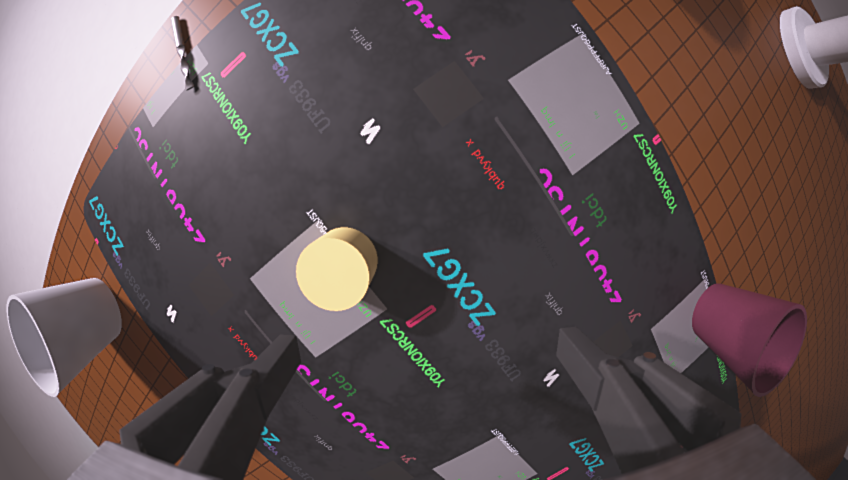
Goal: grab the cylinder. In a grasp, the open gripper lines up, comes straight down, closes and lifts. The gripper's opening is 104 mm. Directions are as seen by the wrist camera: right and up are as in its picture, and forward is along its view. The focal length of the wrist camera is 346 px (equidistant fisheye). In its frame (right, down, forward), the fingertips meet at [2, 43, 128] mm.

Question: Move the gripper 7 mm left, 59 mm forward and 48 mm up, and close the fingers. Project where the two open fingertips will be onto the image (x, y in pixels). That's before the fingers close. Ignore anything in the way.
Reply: [321, 233] and [508, 228]

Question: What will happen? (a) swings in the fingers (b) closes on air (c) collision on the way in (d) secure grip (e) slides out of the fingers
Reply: c

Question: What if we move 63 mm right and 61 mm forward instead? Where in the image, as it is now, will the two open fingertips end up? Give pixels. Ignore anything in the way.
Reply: [446, 318] and [613, 306]

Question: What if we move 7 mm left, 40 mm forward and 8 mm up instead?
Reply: [311, 310] and [517, 306]

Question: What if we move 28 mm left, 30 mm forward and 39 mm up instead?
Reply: [264, 249] and [479, 243]

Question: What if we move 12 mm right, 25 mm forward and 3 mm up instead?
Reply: [342, 329] and [563, 320]

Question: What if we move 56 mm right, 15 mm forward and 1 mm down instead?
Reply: [438, 346] and [646, 326]

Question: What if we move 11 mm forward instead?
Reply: [307, 342] and [549, 335]

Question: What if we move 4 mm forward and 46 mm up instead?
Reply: [298, 234] and [557, 227]
